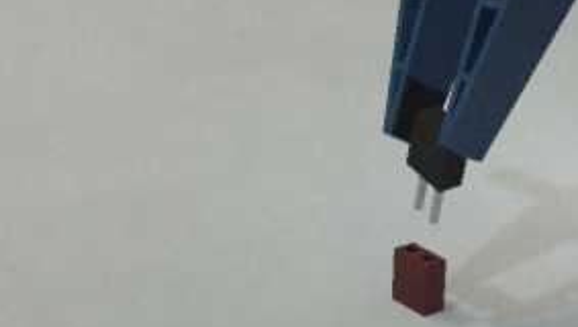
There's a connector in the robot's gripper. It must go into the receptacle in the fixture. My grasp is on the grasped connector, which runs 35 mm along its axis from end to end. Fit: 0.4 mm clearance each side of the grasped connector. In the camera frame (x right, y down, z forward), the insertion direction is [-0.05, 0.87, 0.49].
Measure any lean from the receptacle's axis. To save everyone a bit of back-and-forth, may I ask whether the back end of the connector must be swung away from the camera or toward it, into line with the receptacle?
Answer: Away

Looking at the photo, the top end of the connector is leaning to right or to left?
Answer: right

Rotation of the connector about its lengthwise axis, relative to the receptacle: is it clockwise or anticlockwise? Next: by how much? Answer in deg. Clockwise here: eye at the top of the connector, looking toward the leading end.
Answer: Clockwise, 2 degrees

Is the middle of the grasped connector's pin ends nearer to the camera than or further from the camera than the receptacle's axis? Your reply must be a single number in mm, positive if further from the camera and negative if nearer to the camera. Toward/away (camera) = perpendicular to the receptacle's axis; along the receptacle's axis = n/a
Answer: 2

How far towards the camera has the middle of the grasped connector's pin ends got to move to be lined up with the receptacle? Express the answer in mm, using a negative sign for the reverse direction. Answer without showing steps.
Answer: 2
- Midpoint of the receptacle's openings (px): [420, 253]
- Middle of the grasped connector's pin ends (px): [425, 214]
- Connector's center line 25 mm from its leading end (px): [438, 149]
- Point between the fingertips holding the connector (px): [431, 147]
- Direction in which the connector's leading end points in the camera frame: [-0.16, 0.73, 0.66]
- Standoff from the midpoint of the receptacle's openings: 13 mm
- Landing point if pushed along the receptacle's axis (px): [424, 251]
